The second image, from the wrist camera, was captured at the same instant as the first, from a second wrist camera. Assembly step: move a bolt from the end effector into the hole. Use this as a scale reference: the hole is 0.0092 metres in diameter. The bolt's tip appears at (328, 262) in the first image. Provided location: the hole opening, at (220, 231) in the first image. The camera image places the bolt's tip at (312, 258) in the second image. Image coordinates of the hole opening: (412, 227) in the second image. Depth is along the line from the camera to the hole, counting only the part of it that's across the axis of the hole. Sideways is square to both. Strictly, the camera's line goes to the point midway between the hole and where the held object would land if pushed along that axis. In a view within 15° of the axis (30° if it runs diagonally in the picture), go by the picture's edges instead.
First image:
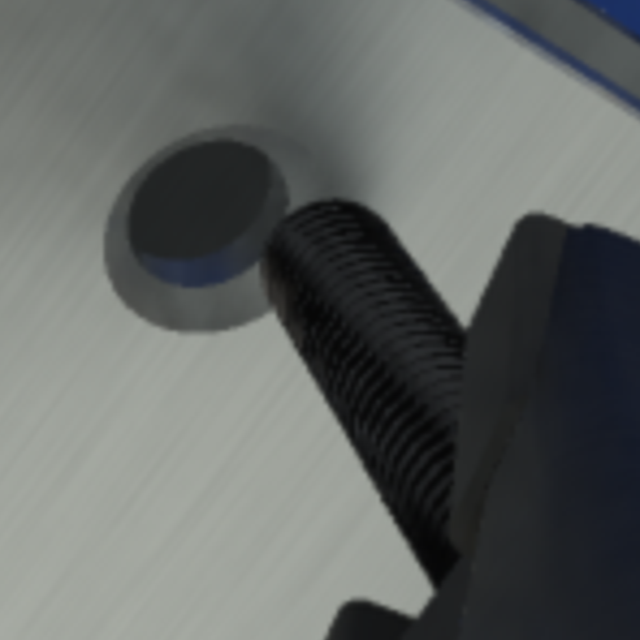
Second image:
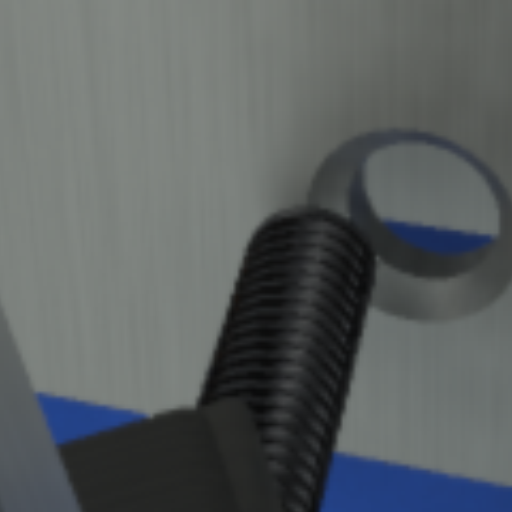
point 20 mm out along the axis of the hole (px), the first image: (355, 433)
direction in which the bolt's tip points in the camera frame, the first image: [-0.32, -0.42, 0.85]
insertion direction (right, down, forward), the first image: [-0.42, -0.54, 0.73]
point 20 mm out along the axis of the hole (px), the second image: (291, 415)
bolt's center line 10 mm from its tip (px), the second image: (283, 360)
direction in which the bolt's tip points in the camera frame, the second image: [0.29, -0.62, 0.73]
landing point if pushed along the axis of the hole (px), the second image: (324, 240)
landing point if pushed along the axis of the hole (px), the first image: (314, 243)

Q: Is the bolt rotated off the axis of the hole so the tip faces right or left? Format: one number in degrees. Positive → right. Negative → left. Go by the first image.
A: 1

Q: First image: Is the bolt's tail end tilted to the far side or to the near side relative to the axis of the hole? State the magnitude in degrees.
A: 11° to the near side

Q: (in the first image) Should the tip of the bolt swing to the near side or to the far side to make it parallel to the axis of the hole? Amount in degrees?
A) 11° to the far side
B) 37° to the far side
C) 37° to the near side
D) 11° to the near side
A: D

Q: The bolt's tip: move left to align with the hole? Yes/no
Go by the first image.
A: yes

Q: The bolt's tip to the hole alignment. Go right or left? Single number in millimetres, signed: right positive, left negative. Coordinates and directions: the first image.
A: -3.9

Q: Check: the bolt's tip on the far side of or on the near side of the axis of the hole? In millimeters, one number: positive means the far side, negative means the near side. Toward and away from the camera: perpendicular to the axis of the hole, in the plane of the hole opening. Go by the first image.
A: 4.2
